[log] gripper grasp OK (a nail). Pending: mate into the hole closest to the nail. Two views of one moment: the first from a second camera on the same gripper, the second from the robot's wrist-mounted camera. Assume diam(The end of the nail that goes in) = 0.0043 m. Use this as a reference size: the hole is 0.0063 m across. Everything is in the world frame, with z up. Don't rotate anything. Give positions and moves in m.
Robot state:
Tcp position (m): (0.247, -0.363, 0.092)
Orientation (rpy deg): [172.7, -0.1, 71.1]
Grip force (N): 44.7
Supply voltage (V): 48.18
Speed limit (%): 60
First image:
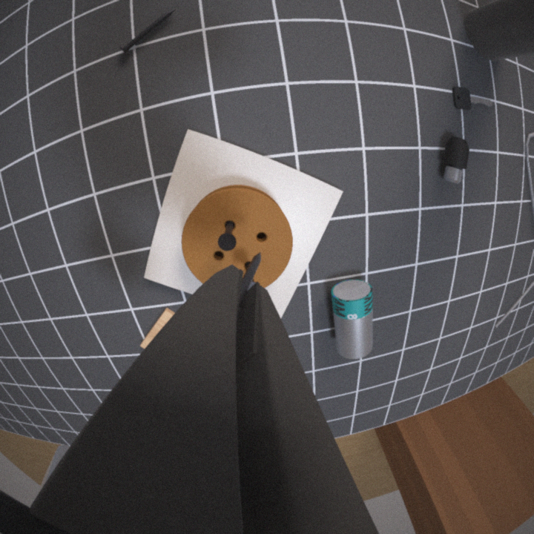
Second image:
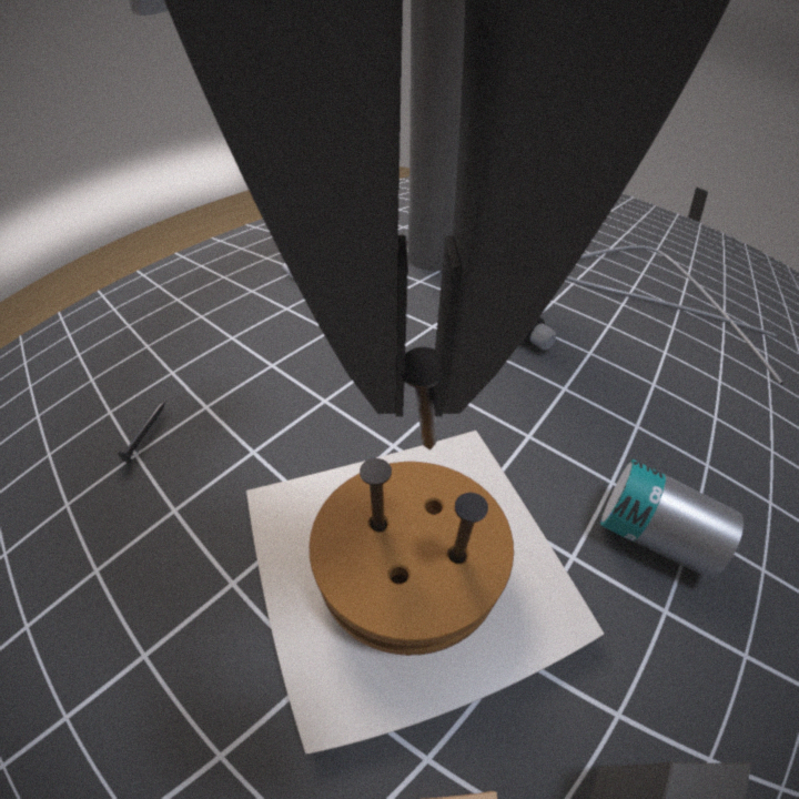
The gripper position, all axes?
(0.247, -0.363, 0.092)

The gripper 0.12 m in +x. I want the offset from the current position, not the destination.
(0.120, 0.000, 0.000)
